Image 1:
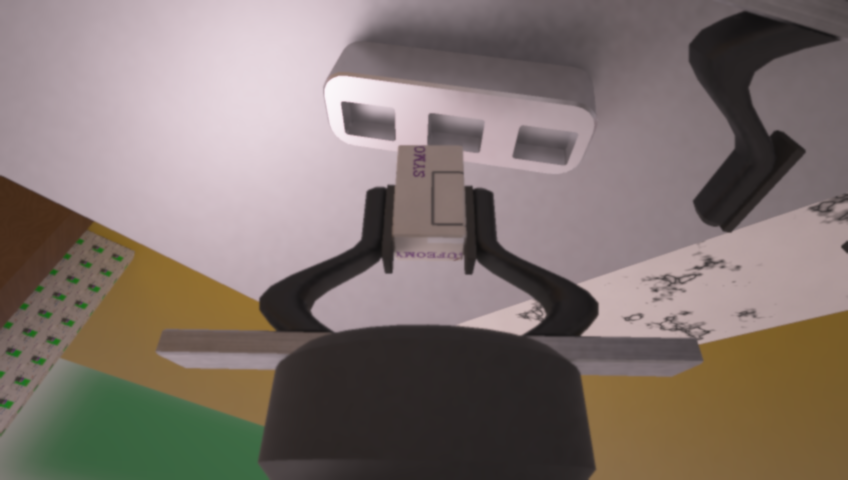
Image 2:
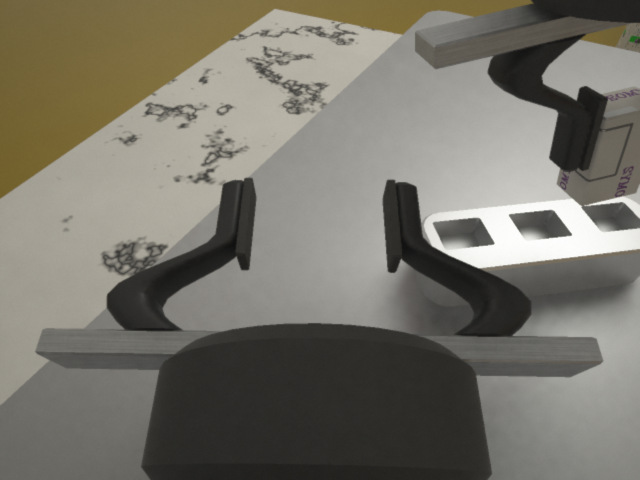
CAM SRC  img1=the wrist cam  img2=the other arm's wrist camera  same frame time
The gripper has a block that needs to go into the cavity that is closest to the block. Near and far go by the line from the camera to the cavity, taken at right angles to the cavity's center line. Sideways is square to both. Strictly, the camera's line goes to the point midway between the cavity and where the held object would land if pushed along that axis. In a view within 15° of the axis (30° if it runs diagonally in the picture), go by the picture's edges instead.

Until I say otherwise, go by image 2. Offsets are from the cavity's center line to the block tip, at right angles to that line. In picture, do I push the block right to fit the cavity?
No
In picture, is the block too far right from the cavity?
Yes
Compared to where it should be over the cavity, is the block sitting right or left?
right
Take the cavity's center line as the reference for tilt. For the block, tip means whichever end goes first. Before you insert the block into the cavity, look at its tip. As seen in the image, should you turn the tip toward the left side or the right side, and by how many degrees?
The left side, 12.1 degrees
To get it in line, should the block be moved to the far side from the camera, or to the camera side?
To the far side from the camera, 2.0 mm.
